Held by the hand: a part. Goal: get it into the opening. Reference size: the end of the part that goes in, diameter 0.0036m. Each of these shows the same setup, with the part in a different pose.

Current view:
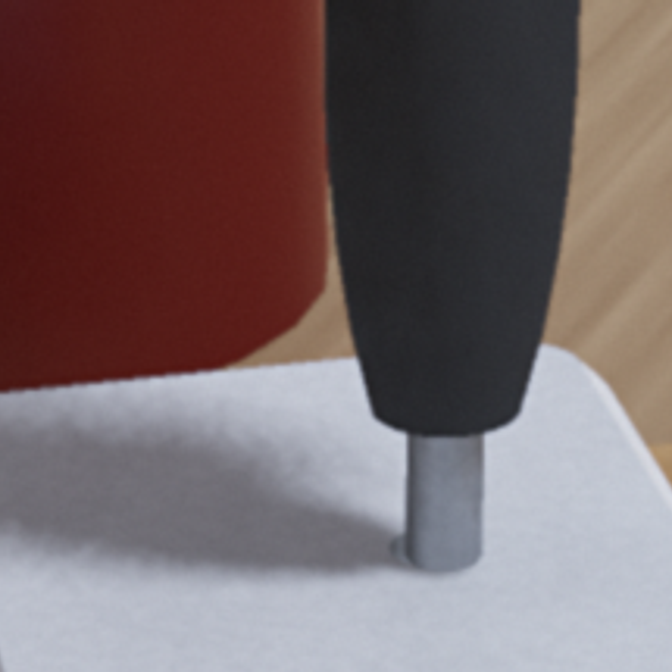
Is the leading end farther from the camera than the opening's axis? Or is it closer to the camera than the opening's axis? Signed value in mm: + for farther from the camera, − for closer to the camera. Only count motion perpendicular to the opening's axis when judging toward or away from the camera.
-1

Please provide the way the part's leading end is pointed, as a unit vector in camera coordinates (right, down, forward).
[0.05, 0.87, 0.50]

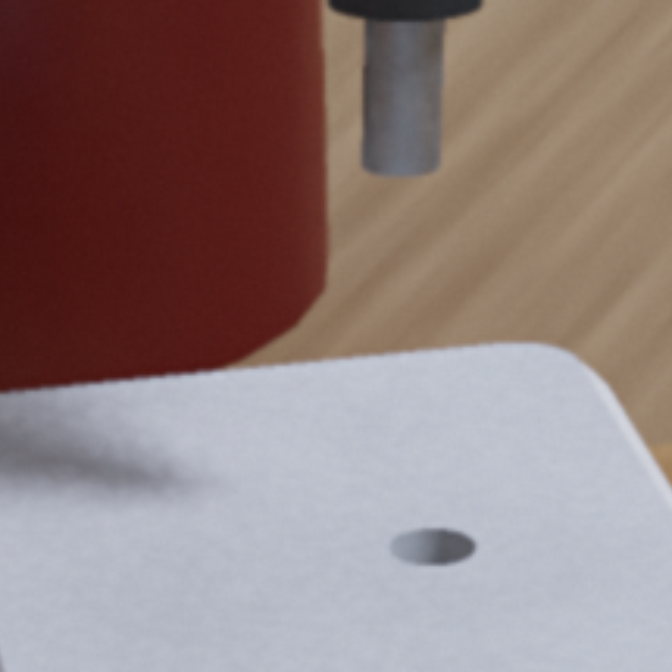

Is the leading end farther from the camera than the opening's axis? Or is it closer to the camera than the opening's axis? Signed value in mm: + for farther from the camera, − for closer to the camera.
4

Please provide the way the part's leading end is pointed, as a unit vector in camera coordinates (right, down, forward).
[0.02, 0.91, 0.42]

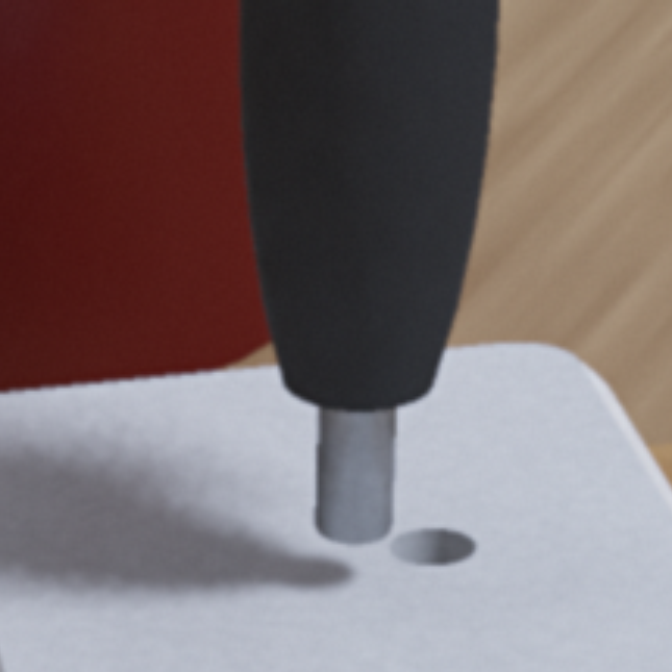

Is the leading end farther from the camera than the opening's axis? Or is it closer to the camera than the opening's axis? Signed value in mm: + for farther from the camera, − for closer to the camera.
-3

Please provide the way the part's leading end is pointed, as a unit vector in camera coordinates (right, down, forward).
[0.03, 0.85, 0.53]

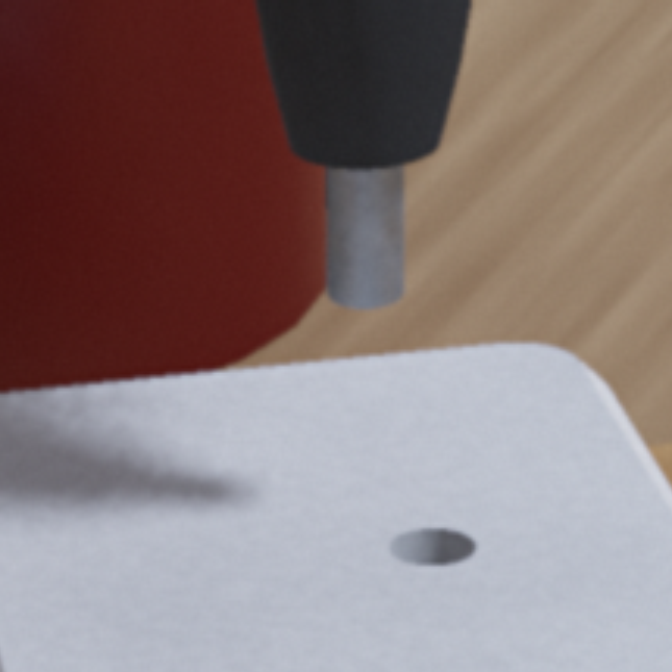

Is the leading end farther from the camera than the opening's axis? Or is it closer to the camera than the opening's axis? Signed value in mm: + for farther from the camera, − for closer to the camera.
4

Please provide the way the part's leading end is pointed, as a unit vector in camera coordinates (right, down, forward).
[0.06, 0.86, 0.51]

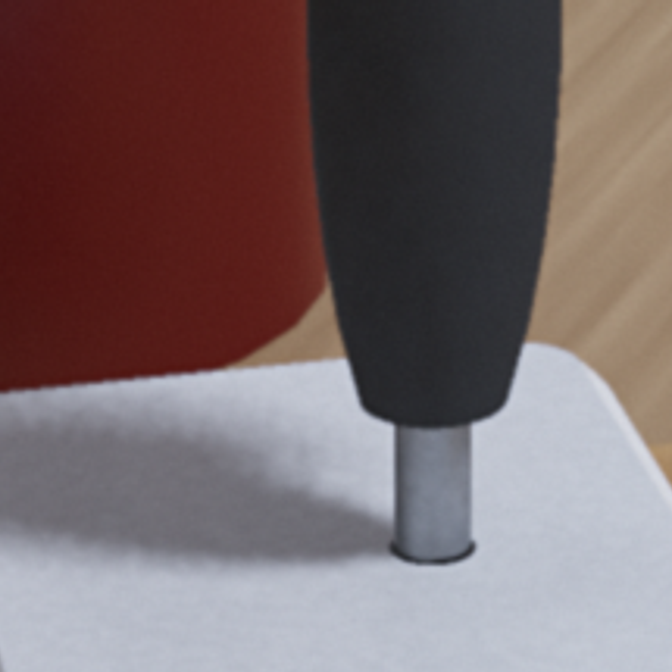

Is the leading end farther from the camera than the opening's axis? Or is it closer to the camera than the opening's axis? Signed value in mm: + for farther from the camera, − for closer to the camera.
0

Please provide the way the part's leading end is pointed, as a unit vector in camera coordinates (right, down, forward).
[0.06, 0.86, 0.51]

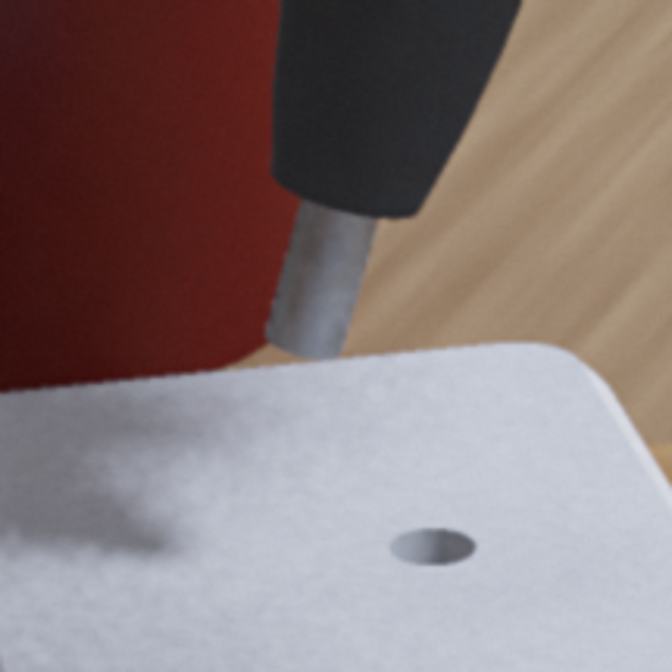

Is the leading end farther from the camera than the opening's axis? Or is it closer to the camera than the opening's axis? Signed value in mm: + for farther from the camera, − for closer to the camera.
-2

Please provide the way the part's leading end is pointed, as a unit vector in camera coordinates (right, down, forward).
[-0.22, 0.87, 0.45]

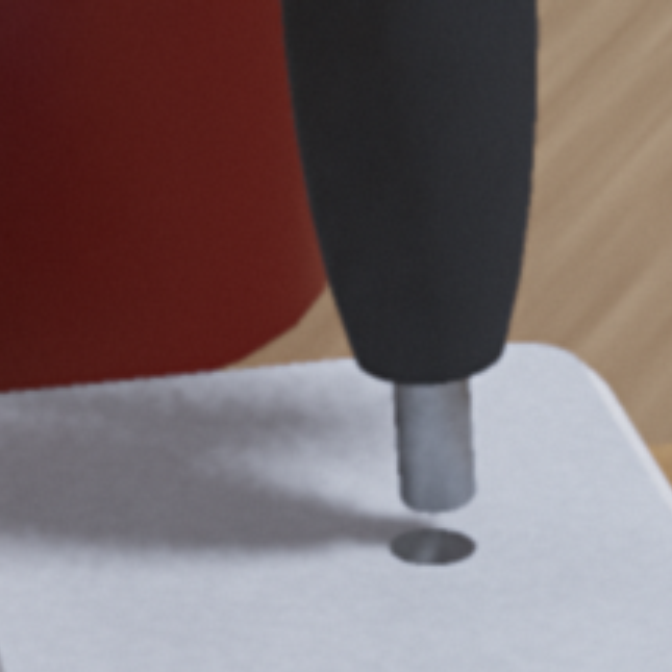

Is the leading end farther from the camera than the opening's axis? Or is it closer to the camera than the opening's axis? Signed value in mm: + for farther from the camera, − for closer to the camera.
1

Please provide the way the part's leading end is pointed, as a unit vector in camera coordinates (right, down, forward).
[0.12, 0.83, 0.54]

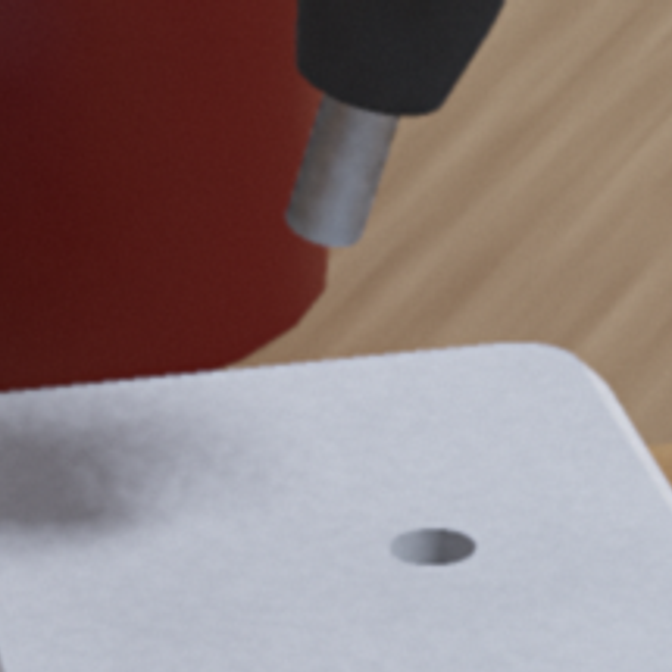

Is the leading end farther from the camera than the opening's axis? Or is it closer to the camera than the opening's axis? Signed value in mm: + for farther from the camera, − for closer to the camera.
0

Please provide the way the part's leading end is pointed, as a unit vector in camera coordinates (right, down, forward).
[-0.22, 0.79, 0.58]
